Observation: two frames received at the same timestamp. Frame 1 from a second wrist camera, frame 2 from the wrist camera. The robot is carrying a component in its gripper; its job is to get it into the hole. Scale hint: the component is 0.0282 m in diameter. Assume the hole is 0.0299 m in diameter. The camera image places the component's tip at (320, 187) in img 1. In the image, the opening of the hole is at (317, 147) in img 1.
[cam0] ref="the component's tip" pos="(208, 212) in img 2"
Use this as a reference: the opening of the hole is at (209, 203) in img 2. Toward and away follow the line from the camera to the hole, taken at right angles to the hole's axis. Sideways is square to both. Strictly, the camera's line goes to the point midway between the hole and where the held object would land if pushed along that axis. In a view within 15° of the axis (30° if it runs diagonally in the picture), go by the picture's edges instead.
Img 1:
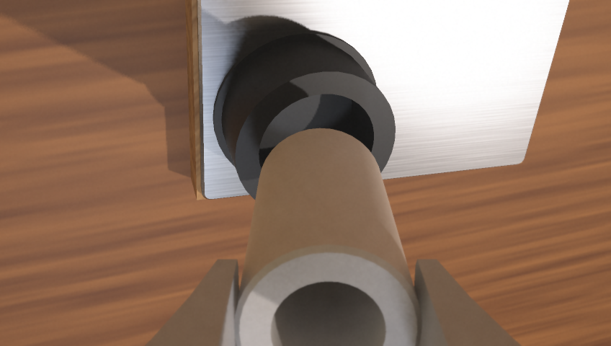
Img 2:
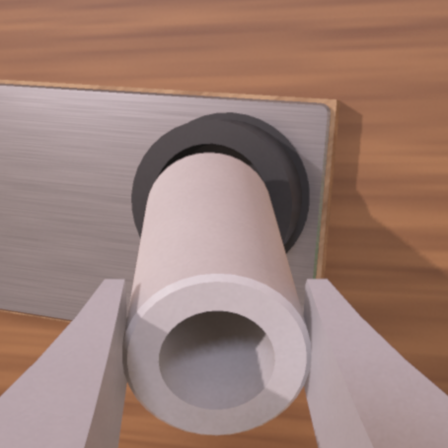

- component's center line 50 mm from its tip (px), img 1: (326, 301)
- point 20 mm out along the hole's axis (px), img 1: (343, 193)
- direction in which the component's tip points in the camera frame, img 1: [0.00, -0.35, 0.94]
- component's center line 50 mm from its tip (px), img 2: (215, 329)
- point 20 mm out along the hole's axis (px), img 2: (185, 213)
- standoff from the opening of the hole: 16.3 mm
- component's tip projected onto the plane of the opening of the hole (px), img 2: (225, 204)
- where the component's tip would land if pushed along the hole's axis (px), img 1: (300, 150)
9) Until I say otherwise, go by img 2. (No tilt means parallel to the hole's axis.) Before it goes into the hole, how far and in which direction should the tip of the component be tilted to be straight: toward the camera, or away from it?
8° toward the camera
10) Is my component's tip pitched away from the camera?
Yes.
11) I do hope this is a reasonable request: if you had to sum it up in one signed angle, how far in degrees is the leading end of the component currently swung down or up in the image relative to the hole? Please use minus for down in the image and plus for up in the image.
+20°
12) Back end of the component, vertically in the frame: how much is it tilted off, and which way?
20°, down
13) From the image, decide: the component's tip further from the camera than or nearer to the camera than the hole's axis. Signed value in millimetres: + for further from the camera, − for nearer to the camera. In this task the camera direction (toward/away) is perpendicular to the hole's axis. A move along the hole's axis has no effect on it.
-3.9
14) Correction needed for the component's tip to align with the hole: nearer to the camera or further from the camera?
further
